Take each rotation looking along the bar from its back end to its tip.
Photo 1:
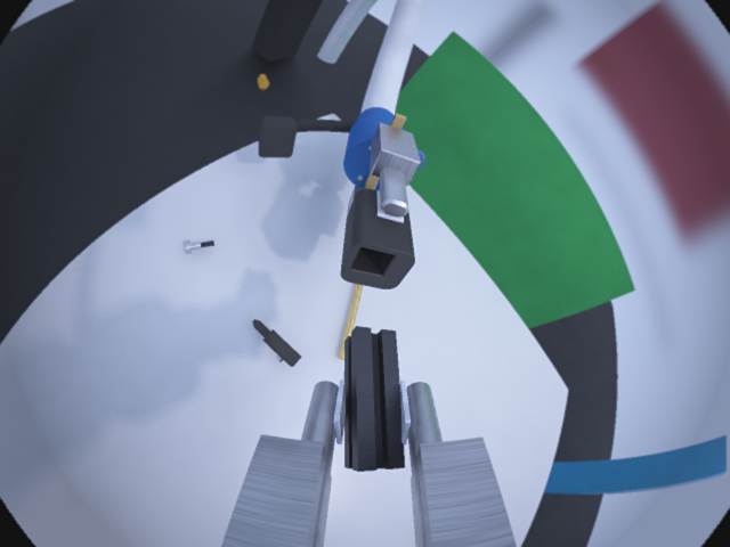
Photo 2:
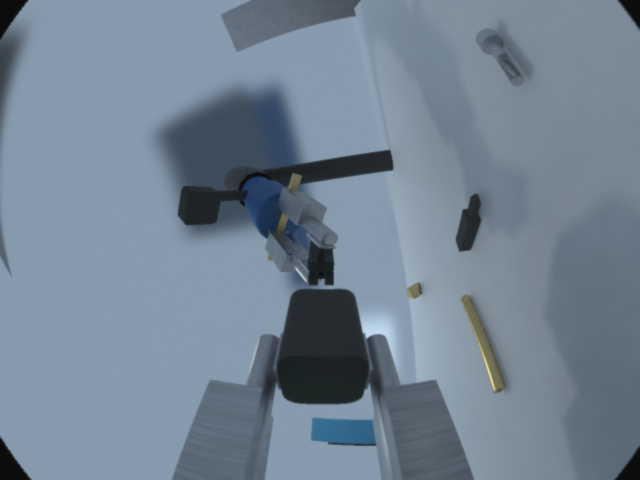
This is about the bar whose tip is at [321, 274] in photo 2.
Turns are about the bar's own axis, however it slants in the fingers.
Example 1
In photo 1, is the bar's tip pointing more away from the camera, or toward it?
Away
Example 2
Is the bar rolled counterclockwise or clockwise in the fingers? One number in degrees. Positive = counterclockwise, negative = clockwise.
-20.3
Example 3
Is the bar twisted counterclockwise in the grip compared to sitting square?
No
